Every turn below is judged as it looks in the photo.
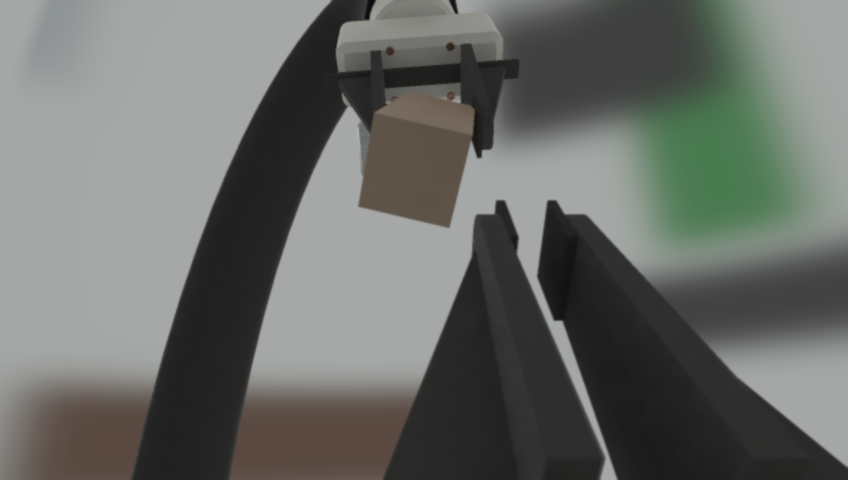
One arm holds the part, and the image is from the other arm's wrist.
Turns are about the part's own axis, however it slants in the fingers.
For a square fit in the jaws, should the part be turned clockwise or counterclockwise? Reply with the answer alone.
counterclockwise
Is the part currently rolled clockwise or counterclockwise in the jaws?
clockwise
